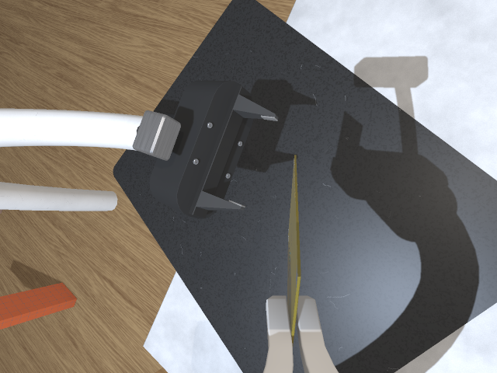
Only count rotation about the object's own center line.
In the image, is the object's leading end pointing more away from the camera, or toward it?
Away
